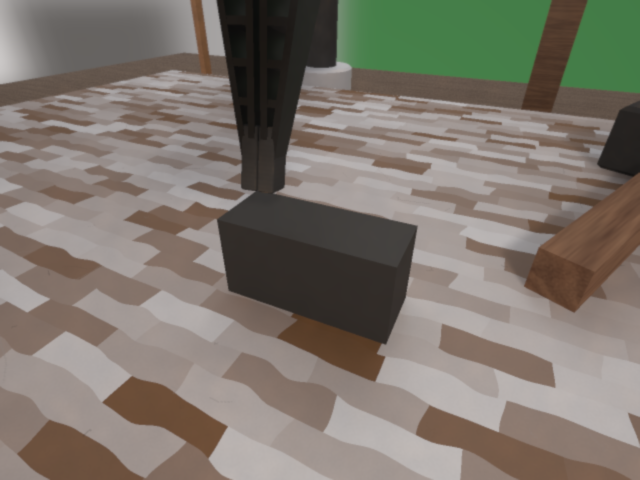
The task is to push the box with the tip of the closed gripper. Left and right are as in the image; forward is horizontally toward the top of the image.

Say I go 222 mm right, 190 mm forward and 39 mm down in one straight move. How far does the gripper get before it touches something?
All the way
